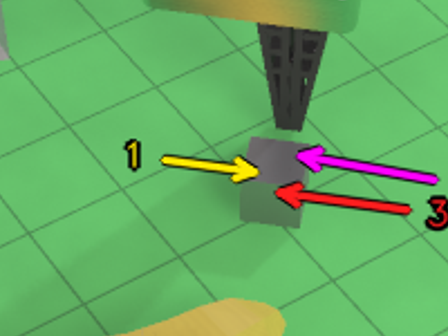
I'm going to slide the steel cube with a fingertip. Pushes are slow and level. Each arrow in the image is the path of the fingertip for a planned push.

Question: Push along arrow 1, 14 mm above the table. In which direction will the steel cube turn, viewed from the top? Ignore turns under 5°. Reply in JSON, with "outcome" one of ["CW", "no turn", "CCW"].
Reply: {"outcome": "no turn"}

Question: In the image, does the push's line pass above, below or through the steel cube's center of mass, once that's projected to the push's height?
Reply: Through it

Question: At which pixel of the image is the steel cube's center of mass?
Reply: (275, 182)
